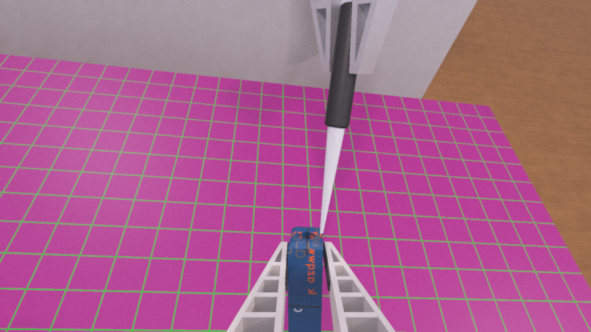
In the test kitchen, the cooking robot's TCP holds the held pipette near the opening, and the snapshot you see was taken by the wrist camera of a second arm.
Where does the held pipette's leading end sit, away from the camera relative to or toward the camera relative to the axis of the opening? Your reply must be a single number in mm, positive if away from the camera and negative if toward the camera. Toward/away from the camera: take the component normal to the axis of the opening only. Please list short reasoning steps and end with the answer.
Tip at (321, 232), opening at (306, 235)
Gap along the axis ≈ 3.0 mm
Pushed straight in, it lands at (321, 238)
Its miss has a component of 3.0 px toward the camera
Scale that way ≈ 0.93 px/mm
Offset = 3.0 / 0.93 = 3.2 mm
Answer: -3.2
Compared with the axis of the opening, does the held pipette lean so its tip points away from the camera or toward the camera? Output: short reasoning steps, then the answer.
If it were straight, the held pipette would be seen about 65° from end-on
It's seen about 68° from end-on
Its rear end leans 68 - 65 = 3° away from the camera, so its tip points toward the camera
Answer: toward
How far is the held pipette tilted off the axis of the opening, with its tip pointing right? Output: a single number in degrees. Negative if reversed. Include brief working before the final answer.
Tip at (321, 232)
50 mm back along its center line: (336, 126)
If it were straight, that would be at (323, 125)
The difference has a component of 12.8 px right
At about 2.31 px/mm, that's 12.8 / 2.31 = 5.5 mm
Its rear end leans asin(5.5 / 50) = 6° that way, so its tip points left
Answer: -6
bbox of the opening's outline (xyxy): [298, 231, 315, 239]
